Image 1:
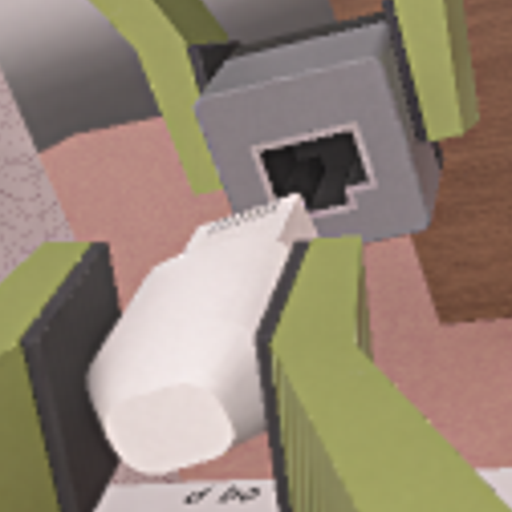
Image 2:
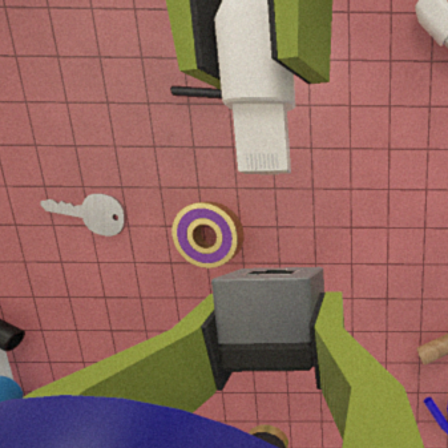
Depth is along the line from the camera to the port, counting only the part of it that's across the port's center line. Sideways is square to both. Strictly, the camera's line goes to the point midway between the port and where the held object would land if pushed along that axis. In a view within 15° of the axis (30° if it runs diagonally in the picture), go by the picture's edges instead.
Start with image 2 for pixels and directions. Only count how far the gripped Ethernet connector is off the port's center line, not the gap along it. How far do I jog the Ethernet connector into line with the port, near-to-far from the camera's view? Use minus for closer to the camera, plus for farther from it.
+2.2 mm
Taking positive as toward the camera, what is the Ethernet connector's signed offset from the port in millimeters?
+2.2 mm
